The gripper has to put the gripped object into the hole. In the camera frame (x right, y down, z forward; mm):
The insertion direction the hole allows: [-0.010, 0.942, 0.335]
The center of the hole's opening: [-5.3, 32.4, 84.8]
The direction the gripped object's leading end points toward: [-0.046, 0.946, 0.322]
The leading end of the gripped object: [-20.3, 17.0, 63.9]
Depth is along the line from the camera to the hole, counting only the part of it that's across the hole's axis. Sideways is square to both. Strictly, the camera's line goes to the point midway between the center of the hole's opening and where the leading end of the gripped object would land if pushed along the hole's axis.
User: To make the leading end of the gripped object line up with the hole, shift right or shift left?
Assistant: right

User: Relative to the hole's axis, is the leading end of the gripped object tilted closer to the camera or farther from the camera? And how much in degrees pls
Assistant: 0.4° closer

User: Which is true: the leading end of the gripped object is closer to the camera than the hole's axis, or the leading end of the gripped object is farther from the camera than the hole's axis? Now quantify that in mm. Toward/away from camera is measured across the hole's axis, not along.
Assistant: 11.3 mm closer

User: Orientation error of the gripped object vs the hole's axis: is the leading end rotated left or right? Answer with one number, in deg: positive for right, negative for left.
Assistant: -2.2
